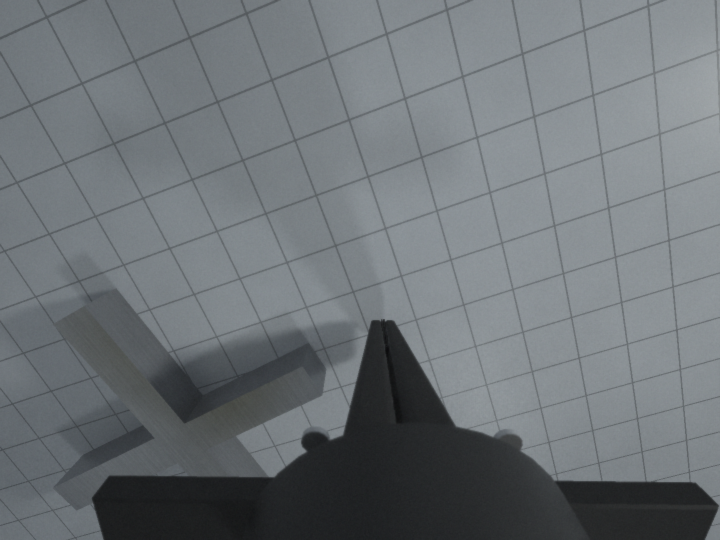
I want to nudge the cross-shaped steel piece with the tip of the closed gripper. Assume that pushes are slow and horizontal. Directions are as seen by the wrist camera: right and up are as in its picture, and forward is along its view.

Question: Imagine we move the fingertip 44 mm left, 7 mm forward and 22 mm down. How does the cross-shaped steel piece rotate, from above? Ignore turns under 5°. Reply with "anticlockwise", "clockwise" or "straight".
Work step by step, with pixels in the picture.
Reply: The push goes from [382, 338] to [274, 387].
In the picture, it goes mostly left.
The center of mass is at [190, 428].
The push's line passes through the center of mass.
Pushing left, through the center of mass, slides it with almost no turn.
Answer: straight

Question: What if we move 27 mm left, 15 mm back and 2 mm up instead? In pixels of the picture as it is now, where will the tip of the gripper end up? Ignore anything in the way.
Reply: [308, 341]

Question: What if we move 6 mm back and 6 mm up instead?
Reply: [383, 324]

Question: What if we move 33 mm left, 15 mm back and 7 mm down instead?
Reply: [291, 366]
